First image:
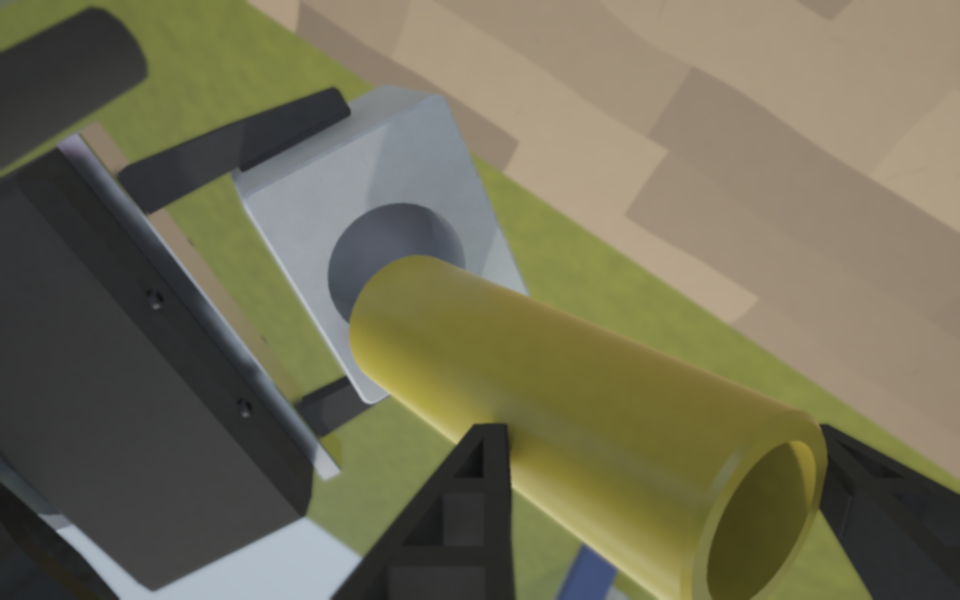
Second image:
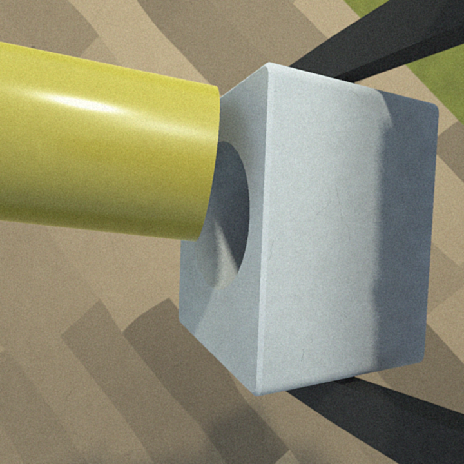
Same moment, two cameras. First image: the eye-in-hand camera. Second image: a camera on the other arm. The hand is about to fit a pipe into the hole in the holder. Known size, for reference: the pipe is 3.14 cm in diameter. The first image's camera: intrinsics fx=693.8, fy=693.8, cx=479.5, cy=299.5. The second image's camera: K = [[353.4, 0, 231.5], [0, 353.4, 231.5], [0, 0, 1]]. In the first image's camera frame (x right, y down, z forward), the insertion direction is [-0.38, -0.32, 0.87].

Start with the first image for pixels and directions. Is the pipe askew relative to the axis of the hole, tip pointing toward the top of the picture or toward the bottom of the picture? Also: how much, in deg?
Down, 1°
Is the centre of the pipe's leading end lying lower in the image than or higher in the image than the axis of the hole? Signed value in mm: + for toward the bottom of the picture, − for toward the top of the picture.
10.6
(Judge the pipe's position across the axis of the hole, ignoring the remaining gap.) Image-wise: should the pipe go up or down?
Up
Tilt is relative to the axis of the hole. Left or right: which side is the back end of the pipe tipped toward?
Right
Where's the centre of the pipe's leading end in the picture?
(411, 322)
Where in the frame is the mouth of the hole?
(399, 273)
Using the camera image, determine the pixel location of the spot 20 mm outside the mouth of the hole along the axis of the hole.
(426, 301)
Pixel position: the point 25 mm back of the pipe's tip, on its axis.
(475, 359)
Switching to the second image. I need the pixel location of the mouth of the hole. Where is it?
(215, 216)
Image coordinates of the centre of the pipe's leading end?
(203, 166)
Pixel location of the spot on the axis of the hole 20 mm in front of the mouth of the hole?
(122, 212)
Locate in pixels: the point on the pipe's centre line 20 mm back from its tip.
(102, 150)
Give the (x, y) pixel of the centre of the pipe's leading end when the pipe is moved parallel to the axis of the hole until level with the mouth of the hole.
(222, 168)
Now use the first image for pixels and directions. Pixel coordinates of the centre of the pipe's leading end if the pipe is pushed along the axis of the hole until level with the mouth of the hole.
(406, 315)
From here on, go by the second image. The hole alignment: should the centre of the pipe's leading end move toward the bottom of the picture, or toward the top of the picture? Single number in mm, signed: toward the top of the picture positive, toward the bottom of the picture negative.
-10.4
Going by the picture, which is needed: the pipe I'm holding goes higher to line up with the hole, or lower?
lower
